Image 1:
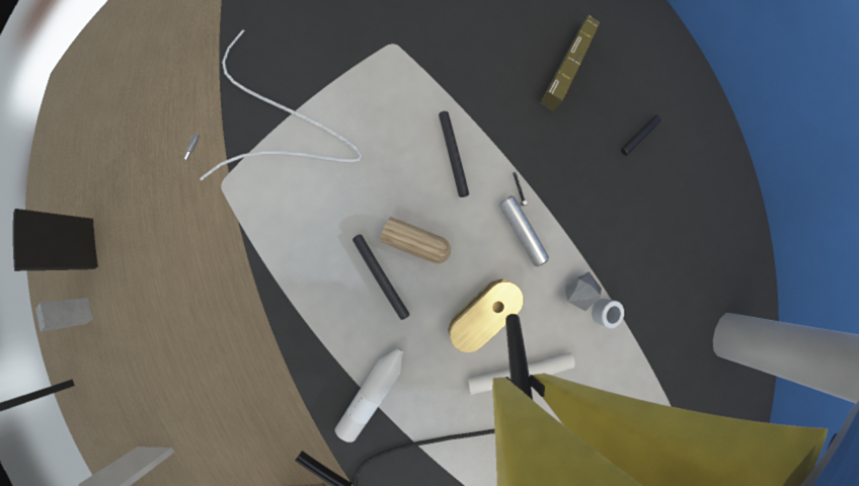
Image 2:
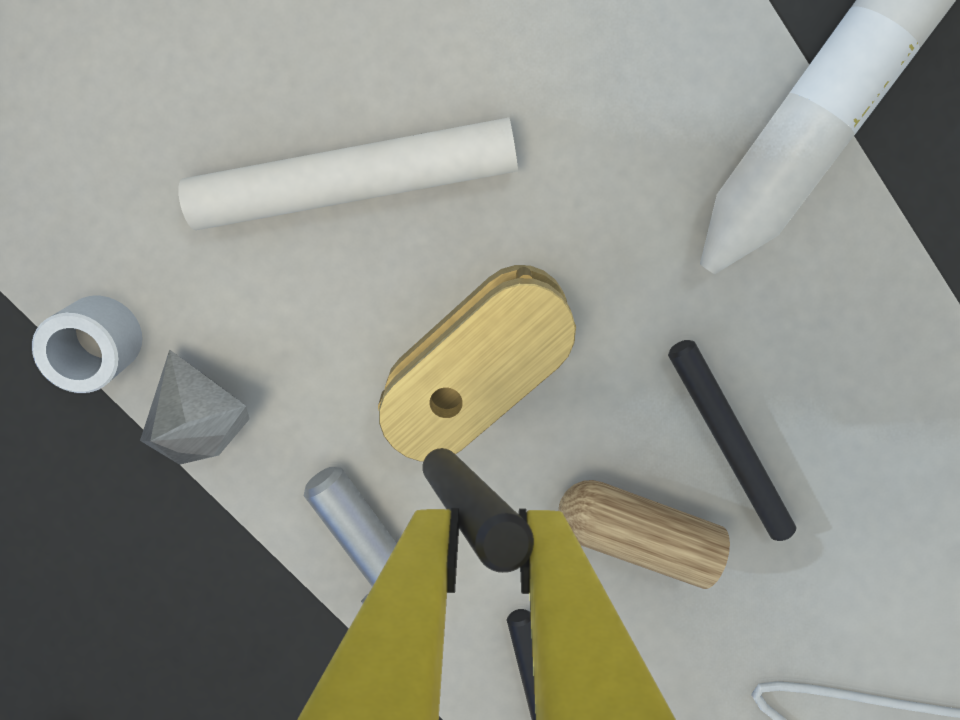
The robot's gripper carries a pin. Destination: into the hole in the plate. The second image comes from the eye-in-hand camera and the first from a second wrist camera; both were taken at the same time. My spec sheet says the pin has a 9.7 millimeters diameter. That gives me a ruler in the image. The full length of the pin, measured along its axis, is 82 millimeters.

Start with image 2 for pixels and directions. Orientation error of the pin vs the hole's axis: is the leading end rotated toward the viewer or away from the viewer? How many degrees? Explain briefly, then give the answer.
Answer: Leading end at (440, 466)
50 mm back along its center line: (473, 505)
If it were straight, that would be at (431, 580)
The difference has a component of 69.8 px toward the viewer
At about 4.37 px/mm, that's 69.8 / 4.37 = 16.0 mm
Its back end leans asin(16.0 / 50) = 19° that way, so its leading end points away from the viewer
So: Away, 19 deg
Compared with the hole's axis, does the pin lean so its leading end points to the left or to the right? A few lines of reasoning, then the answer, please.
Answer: Leading end at (440, 466)
50 mm back along its center line: (473, 505)
If it were straight, that would be at (431, 580)
The difference has a component of 35.2 px to the right
At about 5.03 px/mm, that's 35.2 / 5.03 = 7.0 mm
Its back end leans asin(7.0 / 50) = 8° that way, so its leading end points to the left
So: Left
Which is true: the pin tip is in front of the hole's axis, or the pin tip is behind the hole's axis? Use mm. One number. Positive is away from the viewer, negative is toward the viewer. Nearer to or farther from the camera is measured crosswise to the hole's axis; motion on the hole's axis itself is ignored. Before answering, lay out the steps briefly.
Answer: Image 2: leading end at (440, 466), hole at (446, 402)
Image 1: leading end at (512, 318), hole at (498, 307)
Let g be the gap along the axis, d the offset away from image 2's camera, and s the offset to the right in image 2
s ≈ -0.1 mm
In image 2 it looks 16.3 mm out along the axis: 0.39 g + 0.92 d = 16.3
In image 1 it looks 12.2 mm out along the axis: 0.27 g - 0.53 d - 0.81 s = 12.2
Solving: g = 43.5 mm, d = -0.7 mm
So: -0.7
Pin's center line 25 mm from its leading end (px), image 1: (515, 339)
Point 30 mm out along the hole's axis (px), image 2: (442, 445)
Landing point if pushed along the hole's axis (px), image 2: (446, 401)
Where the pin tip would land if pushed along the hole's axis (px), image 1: (498, 307)
